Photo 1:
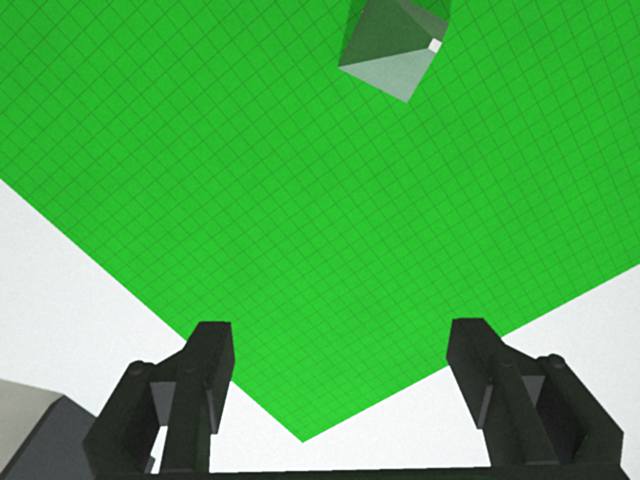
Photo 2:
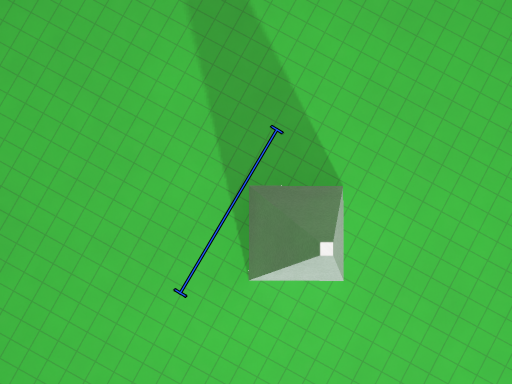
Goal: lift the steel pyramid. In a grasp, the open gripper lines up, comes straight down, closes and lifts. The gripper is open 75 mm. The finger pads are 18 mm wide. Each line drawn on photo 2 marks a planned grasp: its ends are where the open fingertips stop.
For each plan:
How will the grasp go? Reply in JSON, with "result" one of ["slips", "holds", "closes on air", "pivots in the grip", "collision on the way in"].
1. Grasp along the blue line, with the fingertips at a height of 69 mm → {"result": "closes on air"}
